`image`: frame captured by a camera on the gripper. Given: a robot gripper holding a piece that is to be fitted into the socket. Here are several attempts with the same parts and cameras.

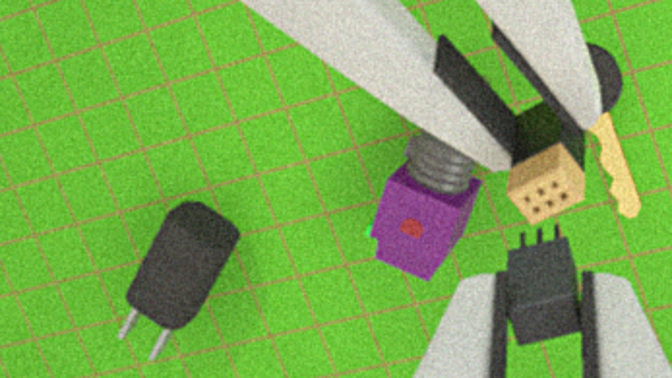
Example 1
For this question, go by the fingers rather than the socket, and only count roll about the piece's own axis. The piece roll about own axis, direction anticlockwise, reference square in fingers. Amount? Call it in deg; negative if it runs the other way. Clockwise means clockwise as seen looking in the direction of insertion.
14
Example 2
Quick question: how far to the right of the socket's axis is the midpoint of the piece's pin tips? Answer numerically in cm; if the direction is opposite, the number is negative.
0.01
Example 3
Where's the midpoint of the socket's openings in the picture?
[544, 198]
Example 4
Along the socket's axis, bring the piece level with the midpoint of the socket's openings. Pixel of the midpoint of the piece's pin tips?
[545, 198]

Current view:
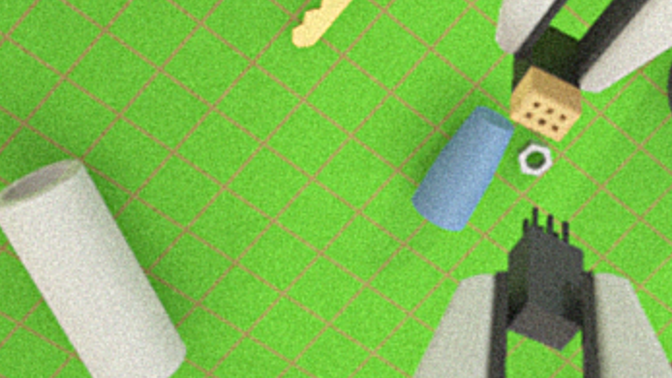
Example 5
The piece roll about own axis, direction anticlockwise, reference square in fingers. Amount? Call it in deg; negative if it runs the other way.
-31
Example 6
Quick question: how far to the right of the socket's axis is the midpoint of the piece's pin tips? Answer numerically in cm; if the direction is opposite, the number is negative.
0.00
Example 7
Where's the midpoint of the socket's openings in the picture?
[545, 116]
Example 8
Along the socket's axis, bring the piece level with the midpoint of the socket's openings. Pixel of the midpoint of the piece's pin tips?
[545, 116]

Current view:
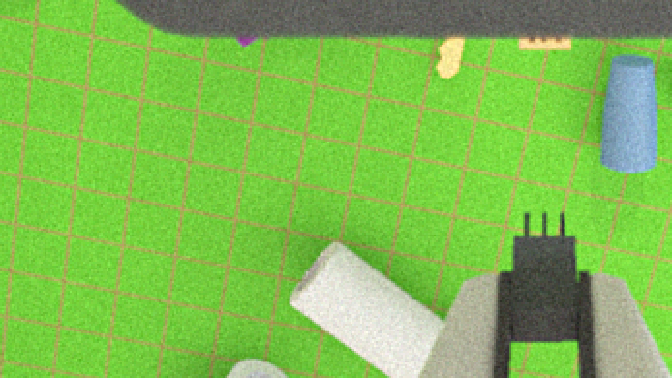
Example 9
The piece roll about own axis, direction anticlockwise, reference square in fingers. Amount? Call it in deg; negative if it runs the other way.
0
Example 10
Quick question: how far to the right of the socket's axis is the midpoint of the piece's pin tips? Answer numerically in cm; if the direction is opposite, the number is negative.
0.00
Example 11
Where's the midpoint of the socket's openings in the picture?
[544, 34]
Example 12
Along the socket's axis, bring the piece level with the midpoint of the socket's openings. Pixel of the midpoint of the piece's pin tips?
[544, 34]

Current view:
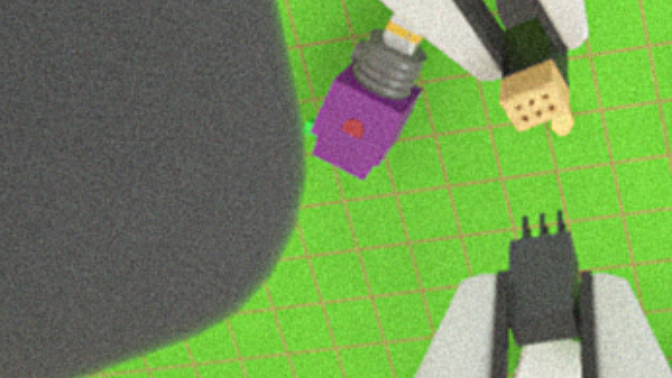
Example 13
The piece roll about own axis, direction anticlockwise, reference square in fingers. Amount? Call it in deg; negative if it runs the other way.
12
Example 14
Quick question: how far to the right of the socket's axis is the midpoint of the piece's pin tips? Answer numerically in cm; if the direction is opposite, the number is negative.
0.16
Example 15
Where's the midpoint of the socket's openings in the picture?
[534, 108]
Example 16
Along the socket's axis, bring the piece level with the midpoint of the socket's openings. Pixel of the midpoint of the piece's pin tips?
[544, 107]

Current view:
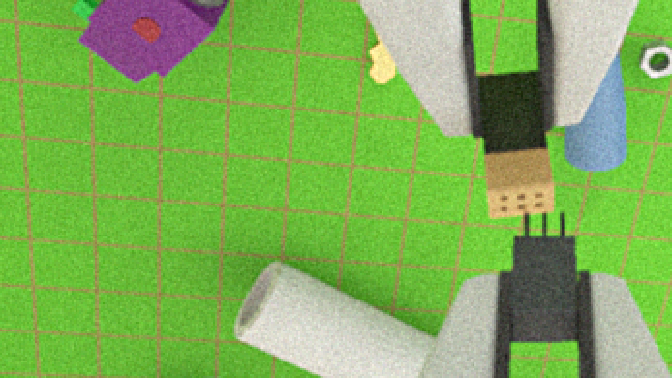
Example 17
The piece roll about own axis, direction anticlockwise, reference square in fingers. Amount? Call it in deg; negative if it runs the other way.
0
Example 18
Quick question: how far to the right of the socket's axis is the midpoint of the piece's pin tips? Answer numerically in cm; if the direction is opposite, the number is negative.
0.30
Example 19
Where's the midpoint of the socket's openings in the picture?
[521, 202]
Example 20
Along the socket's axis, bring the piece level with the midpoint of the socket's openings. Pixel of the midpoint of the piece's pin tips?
[541, 195]
